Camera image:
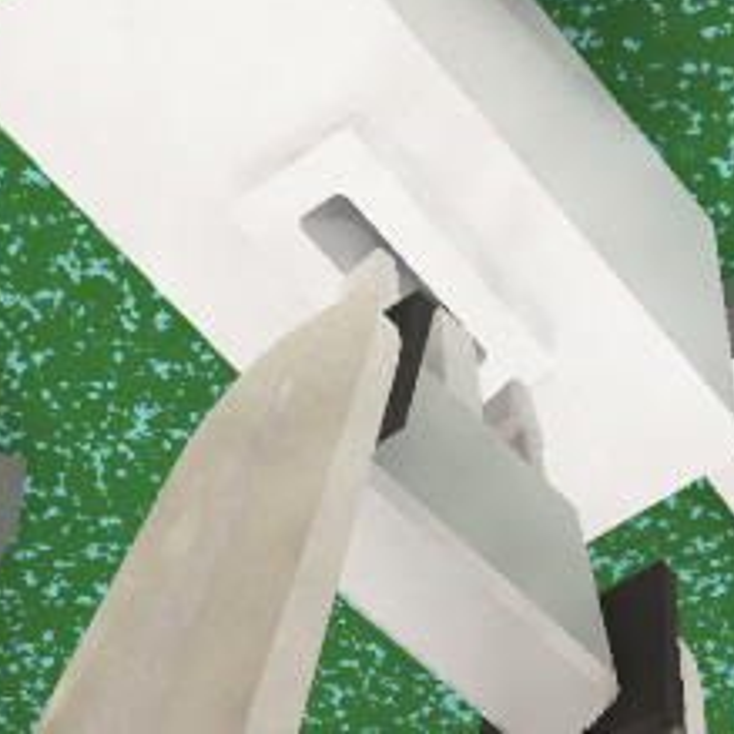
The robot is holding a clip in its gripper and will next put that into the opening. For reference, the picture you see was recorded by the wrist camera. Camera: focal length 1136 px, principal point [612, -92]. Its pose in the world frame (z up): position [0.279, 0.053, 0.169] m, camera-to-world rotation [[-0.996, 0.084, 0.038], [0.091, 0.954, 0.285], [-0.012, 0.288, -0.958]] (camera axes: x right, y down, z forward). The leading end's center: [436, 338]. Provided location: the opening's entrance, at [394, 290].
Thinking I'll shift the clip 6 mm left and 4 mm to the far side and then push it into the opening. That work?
Not yet. Tilt the clip's rear end 8.4 deg left and 10.7 deg to the far side, pivoting on its leading end. Turn it 4.1 deg clockwise, as seen from its rear end. Then make that move, and slide it straight in.
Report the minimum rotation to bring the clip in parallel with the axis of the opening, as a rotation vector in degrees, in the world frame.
[-7, 12, 0]
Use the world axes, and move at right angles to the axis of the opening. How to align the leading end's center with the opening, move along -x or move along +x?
+x
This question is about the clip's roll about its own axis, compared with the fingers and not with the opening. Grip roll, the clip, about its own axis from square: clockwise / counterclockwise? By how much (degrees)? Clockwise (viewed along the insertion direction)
counterclockwise, 4.1 deg
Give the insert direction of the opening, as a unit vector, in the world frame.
[0.00, 0.00, -1.00]
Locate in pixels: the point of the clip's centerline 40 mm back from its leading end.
[452, 614]
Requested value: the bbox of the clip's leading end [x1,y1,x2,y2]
[337, 245, 531, 427]
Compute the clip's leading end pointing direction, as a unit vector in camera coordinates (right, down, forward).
[-0.18, -0.15, 0.97]
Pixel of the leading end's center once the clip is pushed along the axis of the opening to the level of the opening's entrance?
[452, 274]
